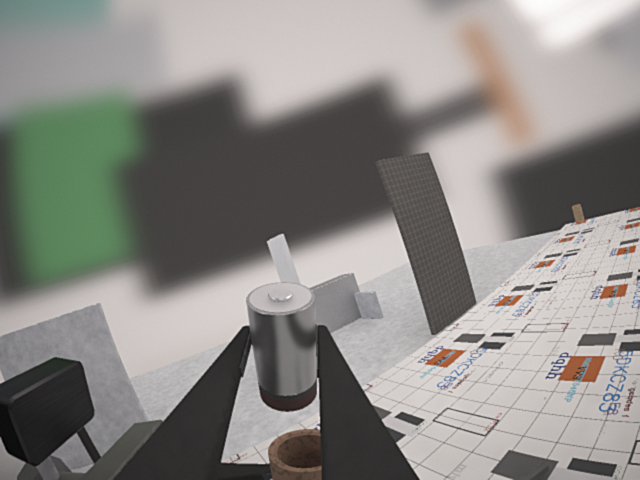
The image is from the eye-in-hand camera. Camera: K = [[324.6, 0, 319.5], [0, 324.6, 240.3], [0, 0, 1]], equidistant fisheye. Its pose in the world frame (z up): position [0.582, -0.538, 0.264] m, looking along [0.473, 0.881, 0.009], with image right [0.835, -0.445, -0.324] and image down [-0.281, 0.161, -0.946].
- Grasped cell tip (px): (288, 391)
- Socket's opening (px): (306, 448)
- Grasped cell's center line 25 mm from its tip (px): (284, 349)
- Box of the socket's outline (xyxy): [276, 432, 336, 466]
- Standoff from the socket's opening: 31.1 mm
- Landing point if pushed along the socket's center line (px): (294, 445)
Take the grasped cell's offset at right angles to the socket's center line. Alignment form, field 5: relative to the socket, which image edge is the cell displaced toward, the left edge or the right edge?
Left edge
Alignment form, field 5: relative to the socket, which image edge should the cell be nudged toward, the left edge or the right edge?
Right edge
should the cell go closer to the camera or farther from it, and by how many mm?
closer to the camera, 3.4 mm
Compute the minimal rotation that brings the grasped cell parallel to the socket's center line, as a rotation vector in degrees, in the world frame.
[-17, 6, 5]
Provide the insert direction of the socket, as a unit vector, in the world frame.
[-0.23, 0.13, -0.96]
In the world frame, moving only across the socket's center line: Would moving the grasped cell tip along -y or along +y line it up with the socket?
-y
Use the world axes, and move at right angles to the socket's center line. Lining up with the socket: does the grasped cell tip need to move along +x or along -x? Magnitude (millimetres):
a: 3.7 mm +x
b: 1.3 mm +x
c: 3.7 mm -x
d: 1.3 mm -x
a
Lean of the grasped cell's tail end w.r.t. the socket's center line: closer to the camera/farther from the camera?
Closer
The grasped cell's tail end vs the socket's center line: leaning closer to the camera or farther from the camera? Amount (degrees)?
18.8 degrees closer
